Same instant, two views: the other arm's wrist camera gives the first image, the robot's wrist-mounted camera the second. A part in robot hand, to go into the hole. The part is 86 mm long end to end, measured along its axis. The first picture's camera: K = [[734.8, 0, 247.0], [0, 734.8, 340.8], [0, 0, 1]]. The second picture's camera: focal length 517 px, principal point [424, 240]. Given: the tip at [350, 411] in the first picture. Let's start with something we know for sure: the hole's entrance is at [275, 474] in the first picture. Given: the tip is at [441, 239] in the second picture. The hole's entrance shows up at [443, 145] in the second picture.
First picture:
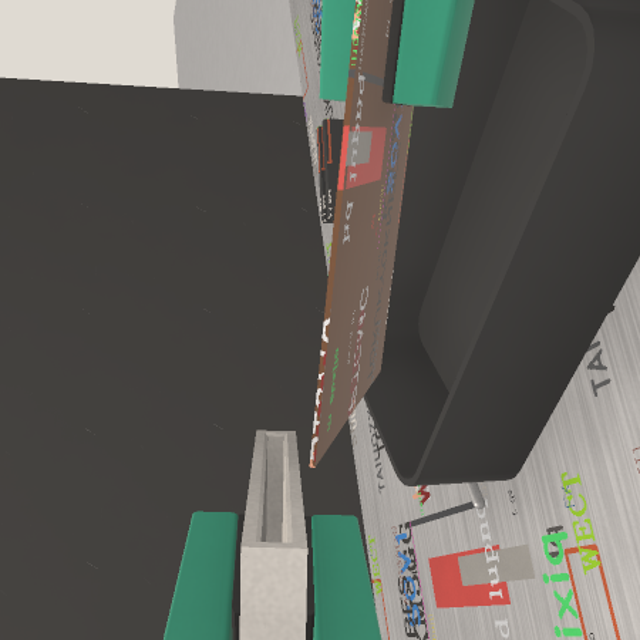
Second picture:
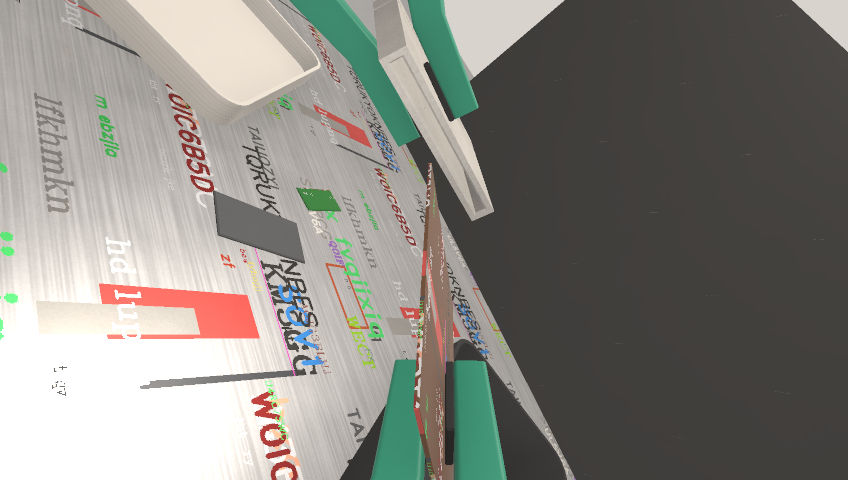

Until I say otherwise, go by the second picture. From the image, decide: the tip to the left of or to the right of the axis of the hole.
left
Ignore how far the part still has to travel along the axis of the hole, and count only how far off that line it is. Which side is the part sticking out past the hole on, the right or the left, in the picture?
left
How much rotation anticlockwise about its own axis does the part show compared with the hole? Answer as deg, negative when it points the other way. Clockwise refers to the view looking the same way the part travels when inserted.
-18
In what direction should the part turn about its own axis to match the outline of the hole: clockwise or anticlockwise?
anticlockwise
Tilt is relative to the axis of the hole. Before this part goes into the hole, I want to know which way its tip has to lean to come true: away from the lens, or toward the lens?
Toward the lens
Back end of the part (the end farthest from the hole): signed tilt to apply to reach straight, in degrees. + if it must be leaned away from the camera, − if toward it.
10°
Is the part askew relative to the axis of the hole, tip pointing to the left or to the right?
right
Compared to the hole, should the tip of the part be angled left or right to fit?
Left.
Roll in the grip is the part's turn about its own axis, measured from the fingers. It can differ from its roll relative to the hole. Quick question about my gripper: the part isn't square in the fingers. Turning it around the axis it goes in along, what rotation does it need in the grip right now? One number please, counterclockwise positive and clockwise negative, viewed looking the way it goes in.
-8°
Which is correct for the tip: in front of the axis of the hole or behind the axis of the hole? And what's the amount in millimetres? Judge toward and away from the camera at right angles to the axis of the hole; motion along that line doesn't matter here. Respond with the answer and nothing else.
behind, 31.2 mm
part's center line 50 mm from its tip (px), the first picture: [381, 146]
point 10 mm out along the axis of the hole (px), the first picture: [276, 411]
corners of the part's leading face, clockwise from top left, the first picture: [375, 372], [379, 373], [317, 465], [311, 464]
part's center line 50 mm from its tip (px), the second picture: [440, 356]
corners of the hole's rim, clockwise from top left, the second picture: [391, 63], [402, 57], [485, 209], [475, 213]
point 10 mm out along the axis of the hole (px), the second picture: [448, 165]
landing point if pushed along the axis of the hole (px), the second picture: [439, 230]
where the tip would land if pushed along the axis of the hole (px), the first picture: [350, 434]
